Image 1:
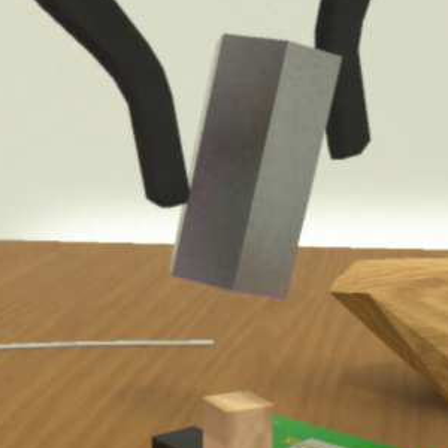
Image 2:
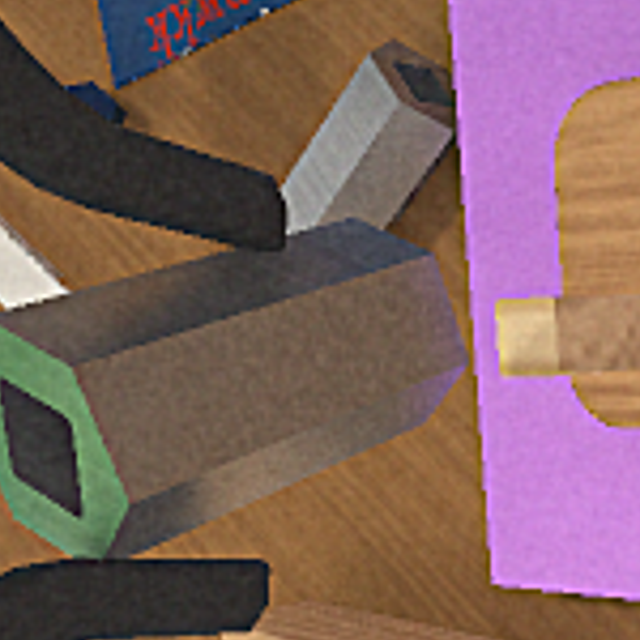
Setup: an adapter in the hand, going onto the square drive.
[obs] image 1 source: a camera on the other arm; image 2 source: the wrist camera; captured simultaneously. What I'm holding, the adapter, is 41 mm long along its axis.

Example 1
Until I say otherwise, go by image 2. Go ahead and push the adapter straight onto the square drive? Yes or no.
No. Tilt the adapter's tail end 13 deg up in the image, pivoting on its leading end. Roll it 23 deg counterclockwise, as seen from its tail end. Move the adapter 2.4 mm down in the image. Then guide it straight on.
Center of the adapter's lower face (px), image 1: (225, 283)
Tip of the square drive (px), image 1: (237, 401)
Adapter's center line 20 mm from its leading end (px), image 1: (250, 170)
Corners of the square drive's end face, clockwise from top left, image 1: (201, 397), (247, 390), (274, 405), (226, 412)
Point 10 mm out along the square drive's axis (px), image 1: (237, 347)
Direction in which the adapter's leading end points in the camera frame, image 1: [-0.19, 0.97, 0.13]
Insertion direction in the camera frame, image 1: [0.03, 0.98, 0.20]
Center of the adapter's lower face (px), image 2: (391, 322)
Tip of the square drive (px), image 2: (526, 337)
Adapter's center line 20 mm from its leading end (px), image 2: (241, 376)
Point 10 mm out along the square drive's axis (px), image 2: (469, 340)
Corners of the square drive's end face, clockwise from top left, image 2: (494, 299), (554, 295), (559, 376), (500, 377)
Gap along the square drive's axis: 21.8 mm
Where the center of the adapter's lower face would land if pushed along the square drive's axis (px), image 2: (525, 317)
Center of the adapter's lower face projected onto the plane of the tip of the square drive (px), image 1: (225, 402)
